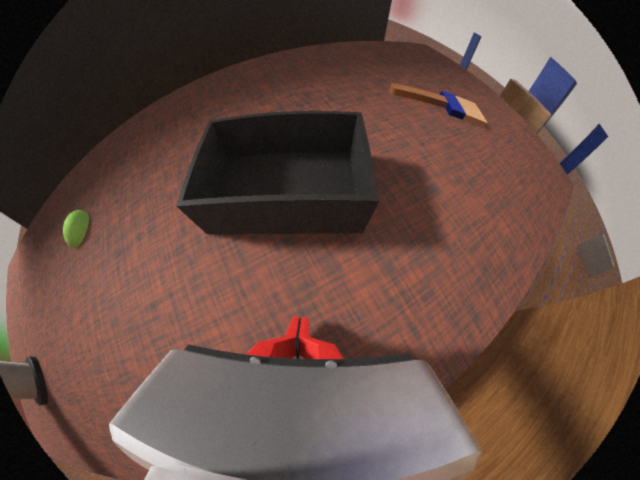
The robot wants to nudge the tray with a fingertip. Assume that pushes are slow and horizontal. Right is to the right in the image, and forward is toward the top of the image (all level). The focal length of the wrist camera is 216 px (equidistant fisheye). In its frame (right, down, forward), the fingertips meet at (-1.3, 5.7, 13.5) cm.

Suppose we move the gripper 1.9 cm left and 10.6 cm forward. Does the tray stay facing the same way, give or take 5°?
Yes.

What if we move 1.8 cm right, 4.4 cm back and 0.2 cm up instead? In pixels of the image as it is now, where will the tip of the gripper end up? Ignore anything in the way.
(328, 390)

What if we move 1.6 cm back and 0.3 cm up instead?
(300, 350)
